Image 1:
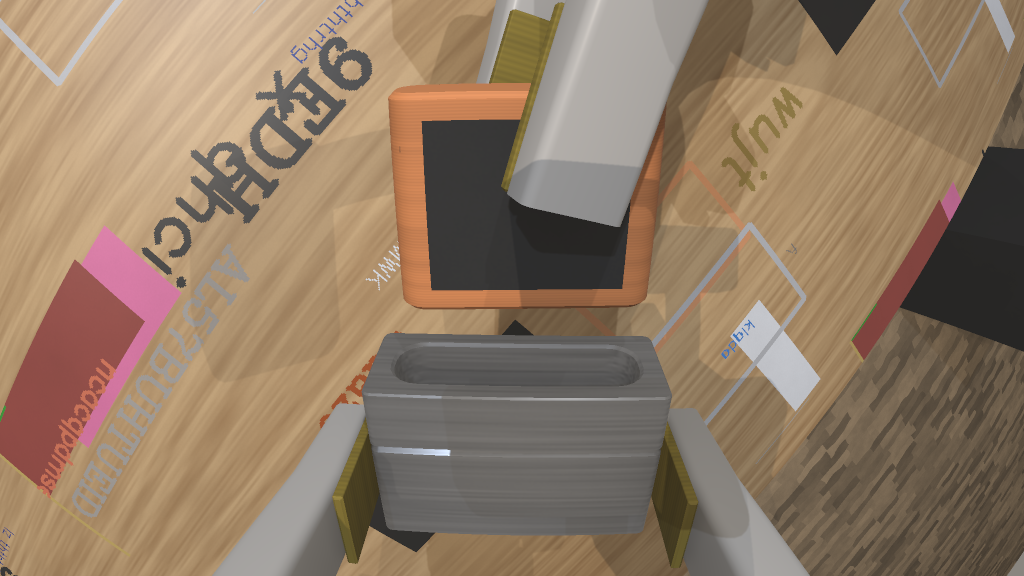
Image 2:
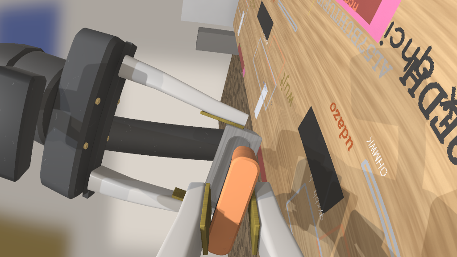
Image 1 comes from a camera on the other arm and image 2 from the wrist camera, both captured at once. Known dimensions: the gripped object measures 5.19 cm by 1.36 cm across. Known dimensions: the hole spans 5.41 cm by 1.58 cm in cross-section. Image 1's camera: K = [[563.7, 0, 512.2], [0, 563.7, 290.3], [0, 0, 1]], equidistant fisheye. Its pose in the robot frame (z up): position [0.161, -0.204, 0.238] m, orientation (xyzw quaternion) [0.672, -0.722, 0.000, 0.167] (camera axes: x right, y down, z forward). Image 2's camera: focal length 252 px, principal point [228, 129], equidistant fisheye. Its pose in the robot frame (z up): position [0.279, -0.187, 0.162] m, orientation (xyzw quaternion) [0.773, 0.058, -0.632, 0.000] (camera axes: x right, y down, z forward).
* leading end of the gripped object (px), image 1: [525, 295]
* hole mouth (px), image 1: [517, 363]
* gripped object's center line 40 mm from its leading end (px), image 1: [528, 107]
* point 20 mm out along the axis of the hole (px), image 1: [518, 280]
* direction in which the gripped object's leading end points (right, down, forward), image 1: [0.00, 0.88, 0.47]
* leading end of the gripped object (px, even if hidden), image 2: [233, 185]
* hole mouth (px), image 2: [228, 175]
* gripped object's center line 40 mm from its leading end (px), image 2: [231, 207]
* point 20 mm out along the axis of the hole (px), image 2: [228, 183]
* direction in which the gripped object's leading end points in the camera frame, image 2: [0.05, -0.05, 1.00]
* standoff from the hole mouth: 1.5 cm
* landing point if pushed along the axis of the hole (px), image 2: [233, 179]
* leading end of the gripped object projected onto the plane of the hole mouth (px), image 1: [524, 353]
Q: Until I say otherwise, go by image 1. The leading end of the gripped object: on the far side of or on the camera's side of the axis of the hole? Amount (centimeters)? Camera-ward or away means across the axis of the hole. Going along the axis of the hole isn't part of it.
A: far side, 0.4 cm
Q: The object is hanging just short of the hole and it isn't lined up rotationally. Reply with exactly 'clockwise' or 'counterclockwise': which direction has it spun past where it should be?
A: counterclockwise
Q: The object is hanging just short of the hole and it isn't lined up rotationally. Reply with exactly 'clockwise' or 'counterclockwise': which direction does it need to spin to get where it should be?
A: clockwise
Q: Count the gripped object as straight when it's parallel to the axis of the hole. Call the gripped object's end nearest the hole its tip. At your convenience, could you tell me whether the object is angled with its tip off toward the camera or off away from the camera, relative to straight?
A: Away
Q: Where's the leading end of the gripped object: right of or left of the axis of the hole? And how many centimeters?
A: right, 0.2 cm
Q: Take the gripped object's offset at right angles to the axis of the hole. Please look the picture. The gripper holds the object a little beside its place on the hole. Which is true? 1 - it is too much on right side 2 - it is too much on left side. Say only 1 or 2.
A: 1
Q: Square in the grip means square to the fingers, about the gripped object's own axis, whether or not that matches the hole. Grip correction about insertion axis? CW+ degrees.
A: -18°
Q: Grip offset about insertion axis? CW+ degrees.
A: +18°
